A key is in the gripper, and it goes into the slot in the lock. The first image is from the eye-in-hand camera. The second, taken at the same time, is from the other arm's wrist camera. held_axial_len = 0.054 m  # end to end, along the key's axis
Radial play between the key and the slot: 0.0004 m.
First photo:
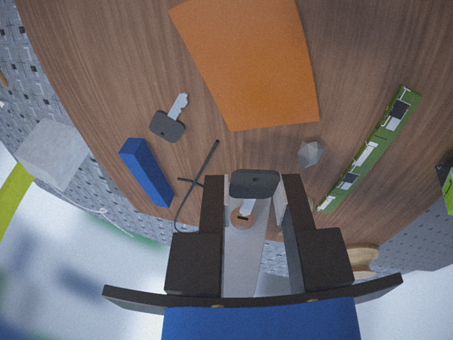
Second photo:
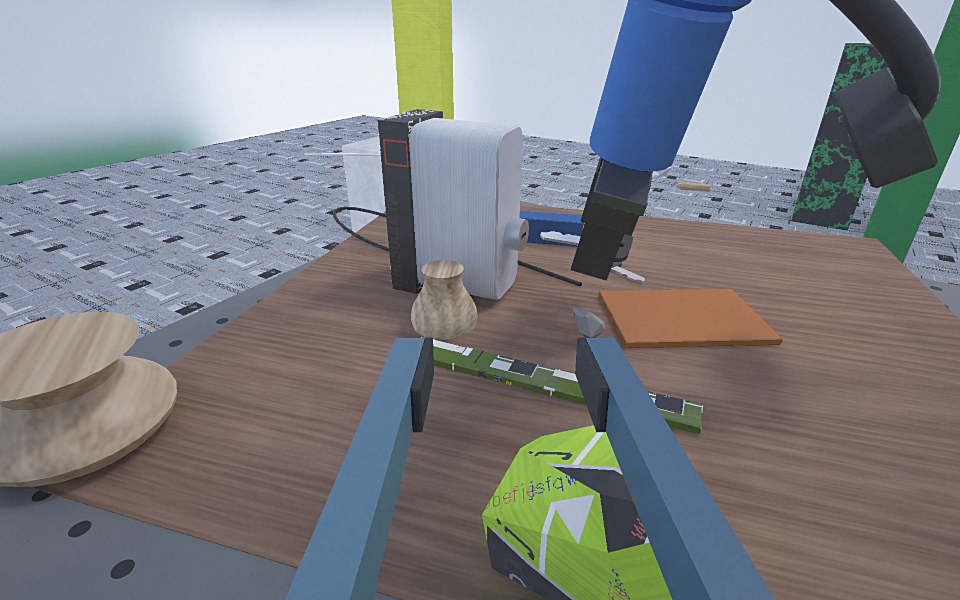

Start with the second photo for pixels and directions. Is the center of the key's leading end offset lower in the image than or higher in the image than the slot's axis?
higher

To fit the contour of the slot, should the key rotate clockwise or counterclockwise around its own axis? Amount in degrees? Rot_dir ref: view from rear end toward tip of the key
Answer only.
clockwise, 13°

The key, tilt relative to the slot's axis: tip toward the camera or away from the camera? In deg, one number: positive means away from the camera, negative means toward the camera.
0

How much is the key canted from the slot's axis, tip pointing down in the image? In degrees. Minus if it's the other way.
0

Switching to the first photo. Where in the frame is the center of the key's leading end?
(243, 215)

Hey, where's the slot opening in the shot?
(242, 218)

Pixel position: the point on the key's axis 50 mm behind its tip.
(256, 176)

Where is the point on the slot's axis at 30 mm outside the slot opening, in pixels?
(248, 200)

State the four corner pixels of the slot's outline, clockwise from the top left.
(237, 215), (248, 217), (247, 220), (237, 218)

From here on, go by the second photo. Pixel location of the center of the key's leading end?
(541, 234)

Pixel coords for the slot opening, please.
(523, 235)

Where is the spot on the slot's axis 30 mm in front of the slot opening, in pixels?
(570, 243)

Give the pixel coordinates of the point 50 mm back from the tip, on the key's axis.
(622, 247)

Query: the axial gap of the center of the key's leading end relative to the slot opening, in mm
11.4 mm

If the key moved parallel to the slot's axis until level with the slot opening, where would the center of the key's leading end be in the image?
(523, 231)

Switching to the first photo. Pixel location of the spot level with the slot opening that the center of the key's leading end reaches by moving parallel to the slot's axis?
(242, 221)
